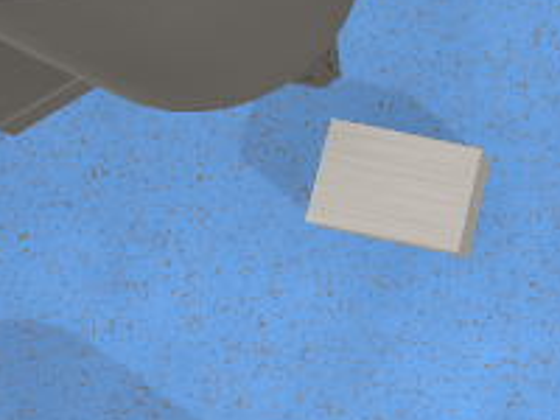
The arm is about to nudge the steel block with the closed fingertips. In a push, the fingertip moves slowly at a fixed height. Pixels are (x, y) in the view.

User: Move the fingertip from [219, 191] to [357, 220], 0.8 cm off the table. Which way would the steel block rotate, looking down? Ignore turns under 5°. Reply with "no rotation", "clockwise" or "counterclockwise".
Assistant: counterclockwise
